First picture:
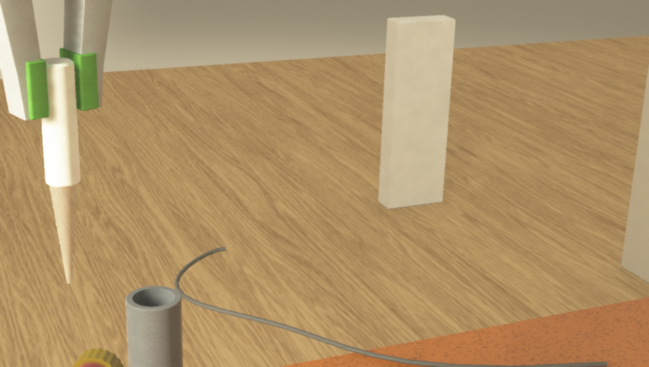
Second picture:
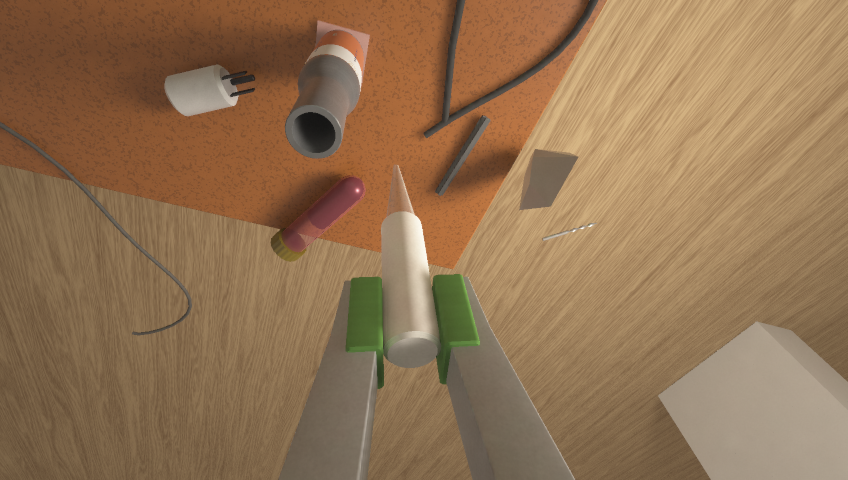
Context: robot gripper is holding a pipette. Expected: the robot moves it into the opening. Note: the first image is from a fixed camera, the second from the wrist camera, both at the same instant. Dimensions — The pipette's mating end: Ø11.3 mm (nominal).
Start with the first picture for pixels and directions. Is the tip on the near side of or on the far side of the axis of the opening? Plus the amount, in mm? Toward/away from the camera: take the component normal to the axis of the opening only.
10.1 mm to the near side
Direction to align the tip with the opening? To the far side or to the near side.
far side
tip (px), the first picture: (69, 282)
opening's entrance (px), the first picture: (153, 297)
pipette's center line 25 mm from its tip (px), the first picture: (66, 228)
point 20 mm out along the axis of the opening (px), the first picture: (152, 256)
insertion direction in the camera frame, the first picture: [-0.03, 0.94, 0.34]
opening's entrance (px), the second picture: (313, 133)
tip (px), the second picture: (396, 166)
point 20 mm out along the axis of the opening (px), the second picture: (307, 152)
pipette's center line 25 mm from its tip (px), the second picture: (398, 195)
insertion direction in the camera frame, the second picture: [-0.10, -0.61, 0.79]
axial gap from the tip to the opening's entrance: 14.6 mm
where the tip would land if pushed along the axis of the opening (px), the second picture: (394, 152)
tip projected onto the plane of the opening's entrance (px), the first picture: (71, 313)
